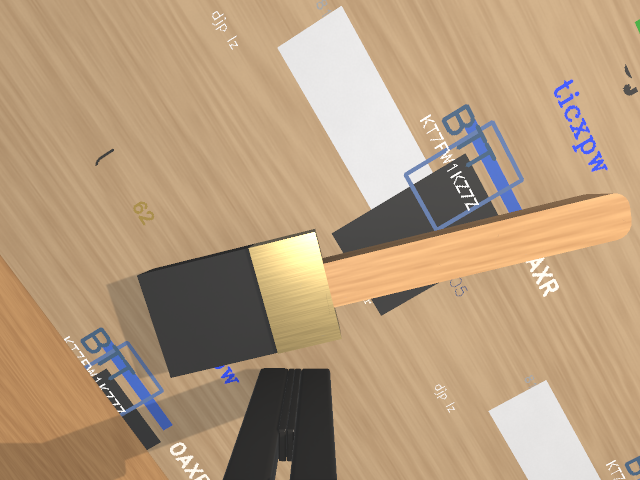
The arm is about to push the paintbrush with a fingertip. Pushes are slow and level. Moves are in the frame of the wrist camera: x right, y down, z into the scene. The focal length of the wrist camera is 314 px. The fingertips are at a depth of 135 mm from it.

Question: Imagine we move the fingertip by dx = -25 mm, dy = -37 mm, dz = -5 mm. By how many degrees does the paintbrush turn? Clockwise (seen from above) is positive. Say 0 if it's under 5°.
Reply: 19

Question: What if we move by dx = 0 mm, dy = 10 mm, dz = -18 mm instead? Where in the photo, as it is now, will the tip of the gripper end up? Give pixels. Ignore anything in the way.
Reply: (291, 428)
